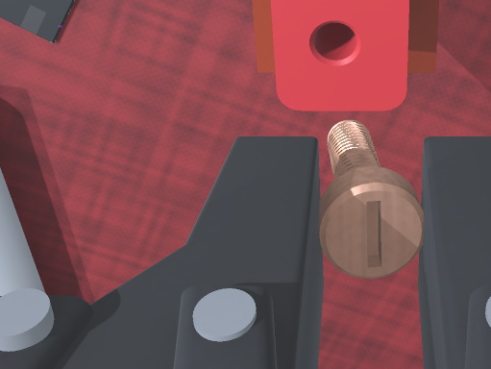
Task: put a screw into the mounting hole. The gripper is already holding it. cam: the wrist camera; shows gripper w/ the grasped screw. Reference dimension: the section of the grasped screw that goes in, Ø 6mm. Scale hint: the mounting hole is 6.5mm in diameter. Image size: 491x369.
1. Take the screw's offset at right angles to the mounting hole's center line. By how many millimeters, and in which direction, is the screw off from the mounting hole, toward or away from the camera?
6.2 mm away from the camera

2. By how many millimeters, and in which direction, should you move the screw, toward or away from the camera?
6.2 mm toward the camera

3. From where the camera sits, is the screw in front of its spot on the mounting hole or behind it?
behind

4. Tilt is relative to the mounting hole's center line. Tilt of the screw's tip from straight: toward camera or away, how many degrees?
Away, 12°

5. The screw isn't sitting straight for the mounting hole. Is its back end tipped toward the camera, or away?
Toward

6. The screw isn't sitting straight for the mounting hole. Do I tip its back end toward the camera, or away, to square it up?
Away

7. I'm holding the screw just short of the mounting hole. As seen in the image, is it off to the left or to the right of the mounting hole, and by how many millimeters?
To the right, 2.7 mm

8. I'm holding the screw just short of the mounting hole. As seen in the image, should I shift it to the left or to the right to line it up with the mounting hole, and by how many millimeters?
To the left, 2.7 mm

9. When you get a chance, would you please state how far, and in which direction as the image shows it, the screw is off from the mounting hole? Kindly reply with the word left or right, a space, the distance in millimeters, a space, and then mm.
right 2.7 mm

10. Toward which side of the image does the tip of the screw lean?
Left

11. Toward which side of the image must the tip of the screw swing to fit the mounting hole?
Right
